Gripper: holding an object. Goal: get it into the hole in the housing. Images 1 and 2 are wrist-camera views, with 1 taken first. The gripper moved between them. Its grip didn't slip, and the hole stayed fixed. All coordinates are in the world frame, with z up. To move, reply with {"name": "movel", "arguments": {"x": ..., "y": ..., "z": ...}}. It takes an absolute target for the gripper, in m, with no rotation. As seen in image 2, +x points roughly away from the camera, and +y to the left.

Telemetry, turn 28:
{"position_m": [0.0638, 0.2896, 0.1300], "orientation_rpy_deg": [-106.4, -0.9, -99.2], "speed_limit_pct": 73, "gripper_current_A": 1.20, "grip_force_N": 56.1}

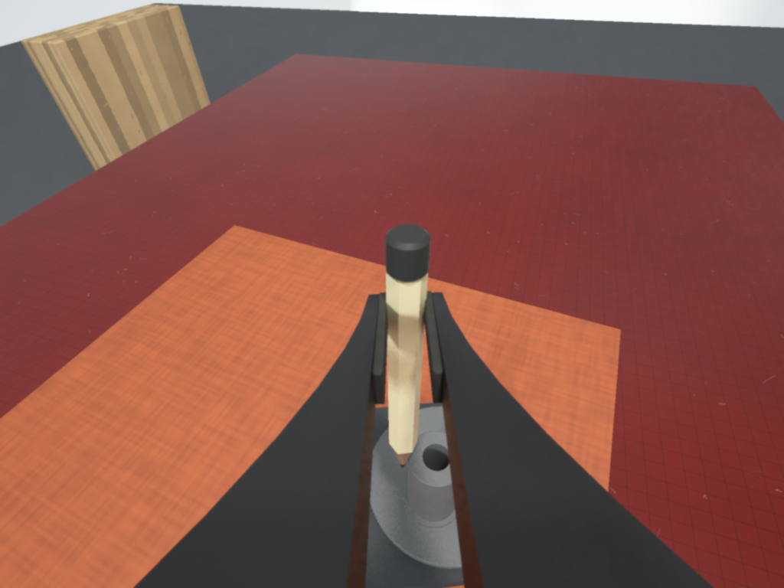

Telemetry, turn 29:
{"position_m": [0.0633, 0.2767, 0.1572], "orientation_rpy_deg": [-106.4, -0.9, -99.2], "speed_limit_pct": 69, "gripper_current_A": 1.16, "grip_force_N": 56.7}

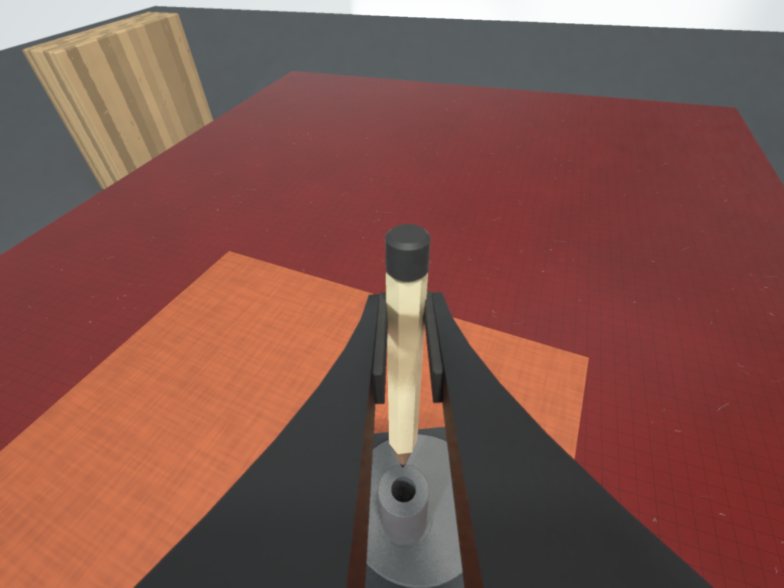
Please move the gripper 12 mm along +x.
{"name": "movel", "arguments": {"x": 0.0753, "y": 0.2767, "z": 0.1572}}

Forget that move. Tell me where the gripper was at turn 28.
[0.0638, 0.2896, 0.1300]
